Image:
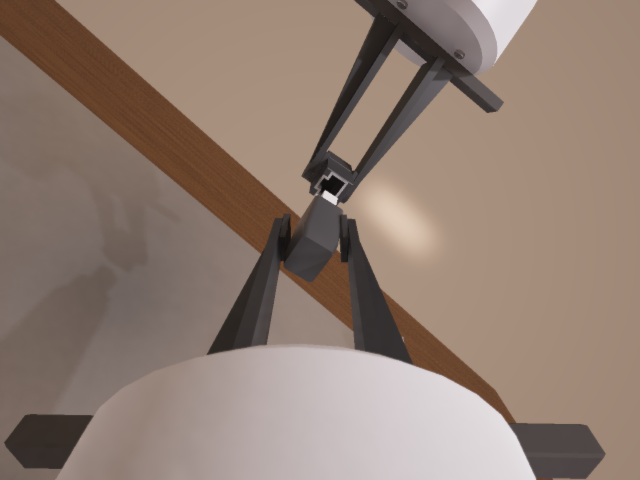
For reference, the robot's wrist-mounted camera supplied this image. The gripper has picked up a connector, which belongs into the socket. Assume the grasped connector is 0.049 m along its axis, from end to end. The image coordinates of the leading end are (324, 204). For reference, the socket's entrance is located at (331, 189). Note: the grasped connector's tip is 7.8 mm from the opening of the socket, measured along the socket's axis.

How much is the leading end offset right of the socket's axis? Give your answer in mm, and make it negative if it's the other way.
-2.6

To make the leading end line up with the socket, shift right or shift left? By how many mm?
right, 2.6 mm

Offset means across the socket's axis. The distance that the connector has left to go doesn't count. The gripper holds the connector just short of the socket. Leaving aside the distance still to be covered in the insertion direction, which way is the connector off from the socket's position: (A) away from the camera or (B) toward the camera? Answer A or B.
A

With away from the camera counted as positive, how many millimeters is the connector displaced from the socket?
4.2 mm

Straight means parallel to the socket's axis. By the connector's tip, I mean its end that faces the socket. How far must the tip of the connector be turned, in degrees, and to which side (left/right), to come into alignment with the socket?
5 degrees, left

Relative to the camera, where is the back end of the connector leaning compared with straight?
Toward the camera

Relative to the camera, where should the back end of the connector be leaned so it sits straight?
Away from the camera
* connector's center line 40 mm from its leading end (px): (311, 246)
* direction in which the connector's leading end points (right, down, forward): [0.12, -0.46, 0.88]
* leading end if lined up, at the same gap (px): (330, 195)
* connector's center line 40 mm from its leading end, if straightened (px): (320, 252)
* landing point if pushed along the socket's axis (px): (325, 197)
